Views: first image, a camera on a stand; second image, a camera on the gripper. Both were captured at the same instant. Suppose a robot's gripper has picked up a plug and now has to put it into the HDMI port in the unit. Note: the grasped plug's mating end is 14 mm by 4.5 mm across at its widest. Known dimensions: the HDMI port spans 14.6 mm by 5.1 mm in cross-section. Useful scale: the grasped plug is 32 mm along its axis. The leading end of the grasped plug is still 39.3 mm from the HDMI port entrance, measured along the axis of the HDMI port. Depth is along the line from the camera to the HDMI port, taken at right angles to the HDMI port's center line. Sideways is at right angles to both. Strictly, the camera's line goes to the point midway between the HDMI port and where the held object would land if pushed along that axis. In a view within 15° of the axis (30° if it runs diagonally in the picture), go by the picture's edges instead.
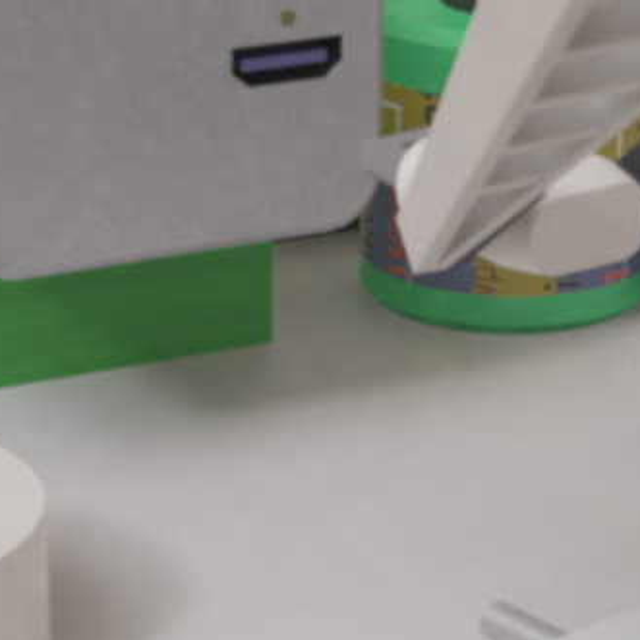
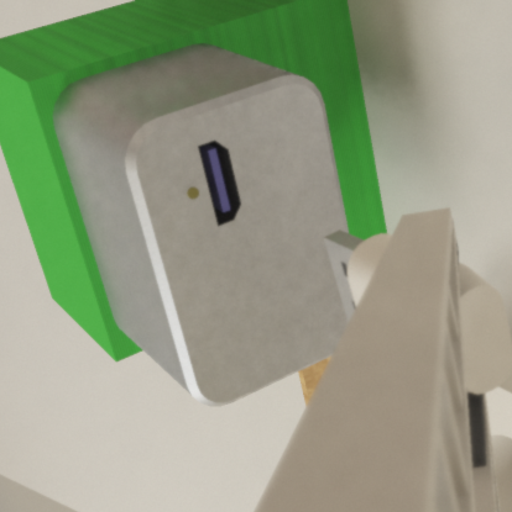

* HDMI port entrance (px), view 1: [286, 62]
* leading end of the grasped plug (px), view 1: [416, 149]
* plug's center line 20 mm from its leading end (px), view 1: [523, 198]
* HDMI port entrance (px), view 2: [221, 182]
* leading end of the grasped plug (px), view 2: [348, 274]
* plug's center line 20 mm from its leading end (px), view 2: [428, 313]
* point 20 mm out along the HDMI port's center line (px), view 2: [278, 214]
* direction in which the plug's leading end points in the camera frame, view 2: [-0.55, -0.26, 0.79]
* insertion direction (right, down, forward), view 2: [-0.57, -0.32, 0.76]
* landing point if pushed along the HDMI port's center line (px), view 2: [226, 202]
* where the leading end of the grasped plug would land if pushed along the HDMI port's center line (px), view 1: [257, 65]
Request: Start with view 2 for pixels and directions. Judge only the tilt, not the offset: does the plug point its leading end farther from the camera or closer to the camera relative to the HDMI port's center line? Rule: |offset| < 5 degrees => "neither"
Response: neither
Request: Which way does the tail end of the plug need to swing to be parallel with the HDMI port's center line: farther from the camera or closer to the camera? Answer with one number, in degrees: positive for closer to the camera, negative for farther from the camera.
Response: -3
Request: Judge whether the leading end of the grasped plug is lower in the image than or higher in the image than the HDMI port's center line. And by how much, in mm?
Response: 2.6 mm lower
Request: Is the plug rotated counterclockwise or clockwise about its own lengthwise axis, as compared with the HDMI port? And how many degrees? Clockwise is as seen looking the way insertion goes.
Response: 3 degrees counterclockwise
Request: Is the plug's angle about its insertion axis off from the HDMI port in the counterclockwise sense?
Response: Yes.
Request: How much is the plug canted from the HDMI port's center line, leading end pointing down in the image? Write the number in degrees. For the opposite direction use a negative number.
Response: 3
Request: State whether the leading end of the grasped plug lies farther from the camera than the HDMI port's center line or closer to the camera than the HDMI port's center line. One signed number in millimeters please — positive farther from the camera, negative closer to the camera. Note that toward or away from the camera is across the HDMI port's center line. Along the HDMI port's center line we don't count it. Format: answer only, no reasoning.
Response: 2.7
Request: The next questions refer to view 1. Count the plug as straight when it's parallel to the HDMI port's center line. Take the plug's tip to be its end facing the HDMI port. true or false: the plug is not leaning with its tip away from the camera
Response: true
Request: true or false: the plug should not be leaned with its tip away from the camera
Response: false
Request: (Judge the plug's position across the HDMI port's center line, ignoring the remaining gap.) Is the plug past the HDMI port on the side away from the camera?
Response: No
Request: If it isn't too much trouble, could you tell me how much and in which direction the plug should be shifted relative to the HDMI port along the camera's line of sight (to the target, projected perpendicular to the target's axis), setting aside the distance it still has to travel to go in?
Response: 3.3 mm away from the camera
